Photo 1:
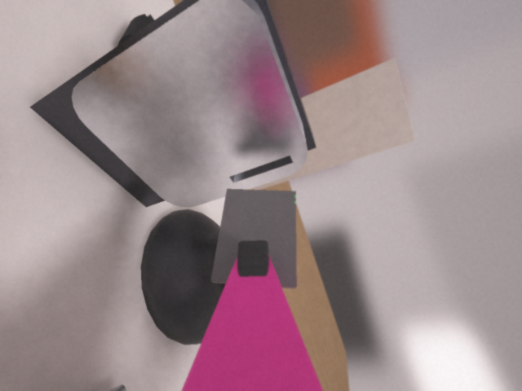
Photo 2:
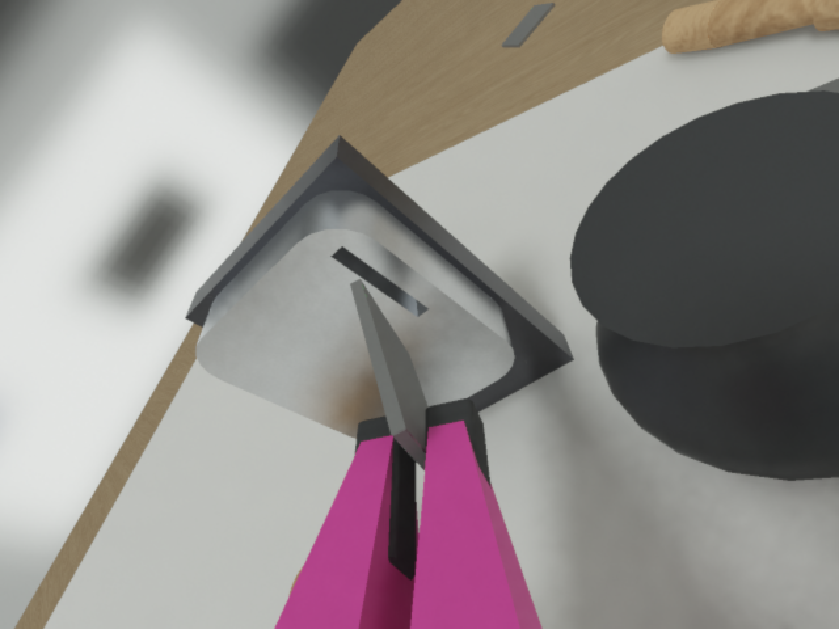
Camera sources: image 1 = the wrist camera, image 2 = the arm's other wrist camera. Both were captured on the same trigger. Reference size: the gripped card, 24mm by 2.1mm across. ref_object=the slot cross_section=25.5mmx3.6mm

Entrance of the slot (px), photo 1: (260, 170)
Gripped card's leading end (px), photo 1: (260, 191)
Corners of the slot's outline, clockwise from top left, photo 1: (228, 176), (290, 155), (293, 162), (233, 183)
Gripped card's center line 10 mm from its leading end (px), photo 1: (258, 216)
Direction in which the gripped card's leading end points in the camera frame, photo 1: [0.08, -0.85, 0.52]
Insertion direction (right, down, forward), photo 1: [0.04, -0.72, 0.69]
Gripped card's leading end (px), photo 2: (382, 321)
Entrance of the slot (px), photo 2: (383, 284)
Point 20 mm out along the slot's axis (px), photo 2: (384, 355)
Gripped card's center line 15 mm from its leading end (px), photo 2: (401, 379)
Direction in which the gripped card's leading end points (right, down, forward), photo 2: [-0.27, -0.66, 0.70]
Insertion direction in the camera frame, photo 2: [-0.07, -0.70, 0.71]
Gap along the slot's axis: 1.18 cm
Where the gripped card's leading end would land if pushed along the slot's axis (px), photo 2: (381, 282)
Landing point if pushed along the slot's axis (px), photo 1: (261, 169)

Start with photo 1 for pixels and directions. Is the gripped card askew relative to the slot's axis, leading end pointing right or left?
Right

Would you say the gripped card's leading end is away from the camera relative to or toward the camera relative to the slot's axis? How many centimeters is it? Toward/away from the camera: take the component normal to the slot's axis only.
0.01 cm toward

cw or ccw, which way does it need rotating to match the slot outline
ccw

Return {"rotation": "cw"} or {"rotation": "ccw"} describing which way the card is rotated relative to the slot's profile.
{"rotation": "cw"}

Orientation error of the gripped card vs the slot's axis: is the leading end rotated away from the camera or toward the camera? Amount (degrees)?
12 degrees toward

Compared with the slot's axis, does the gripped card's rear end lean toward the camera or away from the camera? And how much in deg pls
12 degrees away

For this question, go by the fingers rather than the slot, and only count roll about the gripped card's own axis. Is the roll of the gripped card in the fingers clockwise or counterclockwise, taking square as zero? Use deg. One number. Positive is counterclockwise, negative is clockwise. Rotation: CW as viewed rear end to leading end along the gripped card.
0

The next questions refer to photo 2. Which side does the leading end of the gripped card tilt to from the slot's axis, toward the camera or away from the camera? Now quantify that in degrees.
2 degrees away

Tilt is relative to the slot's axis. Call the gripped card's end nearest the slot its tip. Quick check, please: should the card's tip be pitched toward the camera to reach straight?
Yes

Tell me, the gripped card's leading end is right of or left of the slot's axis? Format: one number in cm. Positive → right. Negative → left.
-0.03
